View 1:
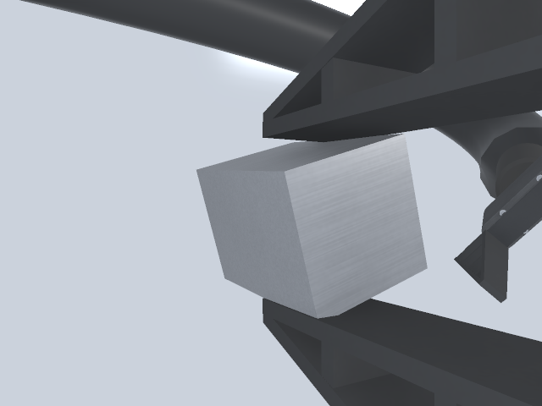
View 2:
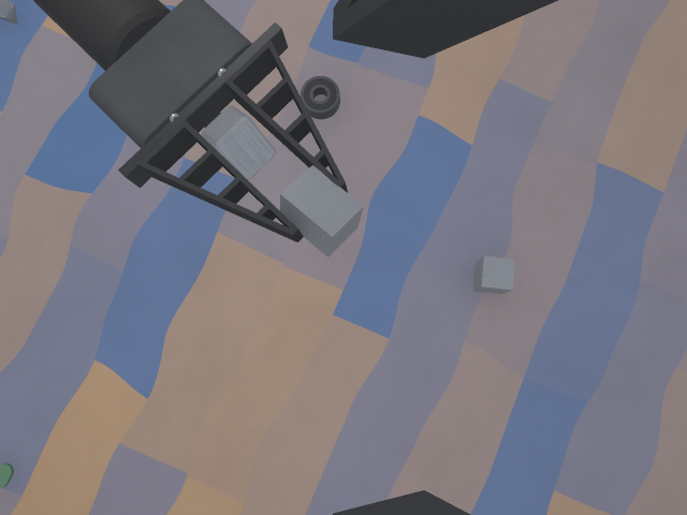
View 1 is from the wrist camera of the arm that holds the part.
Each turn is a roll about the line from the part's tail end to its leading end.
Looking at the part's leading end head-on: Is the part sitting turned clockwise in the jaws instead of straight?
yes
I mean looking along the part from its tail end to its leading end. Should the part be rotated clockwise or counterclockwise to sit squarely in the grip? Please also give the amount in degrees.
clockwise, 17 deg
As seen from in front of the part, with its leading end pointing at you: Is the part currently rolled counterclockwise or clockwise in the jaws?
clockwise
